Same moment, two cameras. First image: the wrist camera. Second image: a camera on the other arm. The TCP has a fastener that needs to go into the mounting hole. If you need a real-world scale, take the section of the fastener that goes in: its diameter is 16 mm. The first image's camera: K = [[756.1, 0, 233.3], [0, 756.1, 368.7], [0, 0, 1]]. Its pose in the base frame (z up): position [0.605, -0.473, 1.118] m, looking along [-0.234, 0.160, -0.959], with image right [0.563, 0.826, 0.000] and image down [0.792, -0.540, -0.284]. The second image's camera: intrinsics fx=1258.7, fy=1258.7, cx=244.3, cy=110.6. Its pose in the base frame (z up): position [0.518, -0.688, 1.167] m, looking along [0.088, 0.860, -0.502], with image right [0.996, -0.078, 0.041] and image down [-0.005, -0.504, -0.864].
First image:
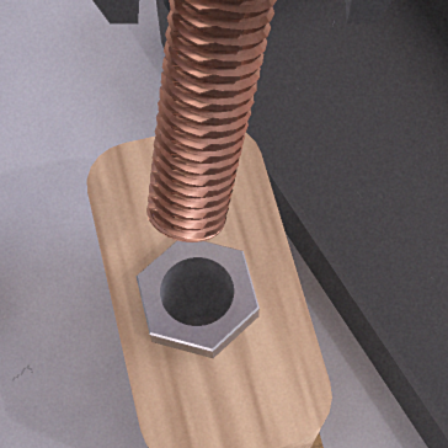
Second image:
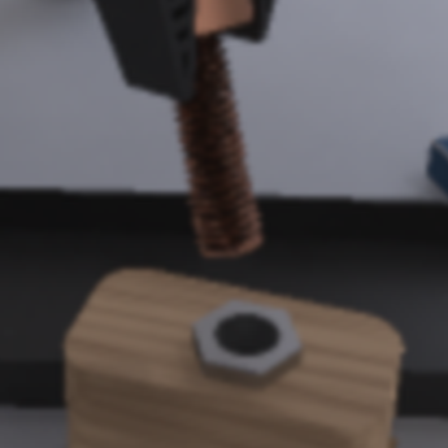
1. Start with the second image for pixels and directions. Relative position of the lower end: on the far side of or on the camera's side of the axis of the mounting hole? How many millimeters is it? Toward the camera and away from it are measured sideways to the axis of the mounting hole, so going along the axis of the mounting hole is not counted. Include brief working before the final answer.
The second image: lower end at (231, 246), mounting hole at (247, 334)
The first image: lower end at (186, 216), mounting hole at (197, 291)
Let g be the gap along the axis, d the offset away from the second image's camera, and s the offset to the right in the second image
s ≈ -4.9 mm
In the second image it looks 20.8 mm out along the axis: 0.76 g + 0.65 d + 0.01 s = 20.8
In the first image it looks -0.4 mm across the axis (right is positive): 0.93 d + 0.36 s = -0.4
Solving: g = 26.2 mm, d = 1.5 mm
Answer: far side, 1.5 mm
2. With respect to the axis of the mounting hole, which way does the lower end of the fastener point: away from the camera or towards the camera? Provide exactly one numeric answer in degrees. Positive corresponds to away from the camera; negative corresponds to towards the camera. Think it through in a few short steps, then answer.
If it were straight, the fastener would be seen about 54° from end-on
It's seen about 74° from end-on
Its tail end leans 74 - 54 = 20° away from the camera, so its lower end points towards the camera
Answer: -20
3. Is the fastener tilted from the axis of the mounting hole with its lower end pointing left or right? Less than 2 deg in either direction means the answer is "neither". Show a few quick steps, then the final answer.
Lower end at (231, 246)
30 mm back along its center line: (208, 127)
If it were straight, that would be at (235, 141)
The difference has a component of 28.6 px left
At about 4.25 px/mm, that's 28.6 / 4.25 = 6.7 mm
Its tail end leans asin(6.7 / 30) = 13° that way, so its lower end points right
Answer: right
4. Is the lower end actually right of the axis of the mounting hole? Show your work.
Lower end at (231, 246), mounting hole at (247, 334)
Gap along the axis ≈ 26.0 mm
Pushed straight in, it lands at (227, 329)
Its miss has a component of 19.4 px left
Scale that way ≈ 3.95 px/mm
Offset = 19.4 / 3.95 = 4.9 mm
Answer: no
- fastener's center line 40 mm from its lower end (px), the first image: (219, 19)
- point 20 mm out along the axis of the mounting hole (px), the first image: (192, 253)
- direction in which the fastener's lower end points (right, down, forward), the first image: [-0.18, 0.60, 0.78]
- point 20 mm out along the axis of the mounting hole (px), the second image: (250, 271)
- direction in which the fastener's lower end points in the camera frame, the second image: [0.18, 0.97, 0.18]
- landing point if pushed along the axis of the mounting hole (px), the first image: (192, 270)
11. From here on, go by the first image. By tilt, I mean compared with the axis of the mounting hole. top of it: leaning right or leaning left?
right
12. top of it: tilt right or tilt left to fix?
left
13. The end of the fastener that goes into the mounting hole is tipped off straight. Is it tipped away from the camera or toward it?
toward
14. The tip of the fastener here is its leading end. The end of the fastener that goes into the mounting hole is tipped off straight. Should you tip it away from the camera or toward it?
away
